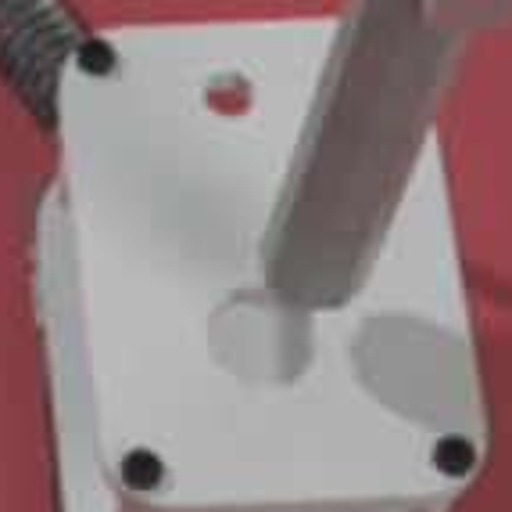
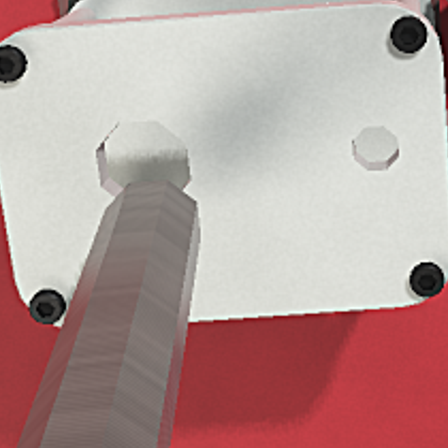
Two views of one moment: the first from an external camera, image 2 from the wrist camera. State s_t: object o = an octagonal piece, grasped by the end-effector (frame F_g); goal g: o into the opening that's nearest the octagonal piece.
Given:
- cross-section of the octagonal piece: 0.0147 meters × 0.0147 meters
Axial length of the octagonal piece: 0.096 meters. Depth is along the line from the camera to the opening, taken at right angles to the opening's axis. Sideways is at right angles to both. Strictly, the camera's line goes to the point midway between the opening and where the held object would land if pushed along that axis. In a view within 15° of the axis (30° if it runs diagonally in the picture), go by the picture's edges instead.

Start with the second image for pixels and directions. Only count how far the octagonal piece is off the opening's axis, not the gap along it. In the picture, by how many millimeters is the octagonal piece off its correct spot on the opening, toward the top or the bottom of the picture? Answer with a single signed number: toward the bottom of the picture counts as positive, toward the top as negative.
+5.4 mm

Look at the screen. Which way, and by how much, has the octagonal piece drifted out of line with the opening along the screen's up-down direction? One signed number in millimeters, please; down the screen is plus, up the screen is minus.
+5.4 mm

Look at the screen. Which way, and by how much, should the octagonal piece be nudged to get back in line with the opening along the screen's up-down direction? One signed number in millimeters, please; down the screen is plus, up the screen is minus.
-5.4 mm

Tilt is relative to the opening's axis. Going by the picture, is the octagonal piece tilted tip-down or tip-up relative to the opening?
tip-up

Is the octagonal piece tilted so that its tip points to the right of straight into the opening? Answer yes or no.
no

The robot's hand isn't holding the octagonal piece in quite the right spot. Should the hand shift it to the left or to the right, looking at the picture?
It should shift it to the left.

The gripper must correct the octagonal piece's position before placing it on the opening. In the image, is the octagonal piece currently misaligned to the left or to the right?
To the right

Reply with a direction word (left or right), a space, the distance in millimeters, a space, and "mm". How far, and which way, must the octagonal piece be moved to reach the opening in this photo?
left 4.4 mm
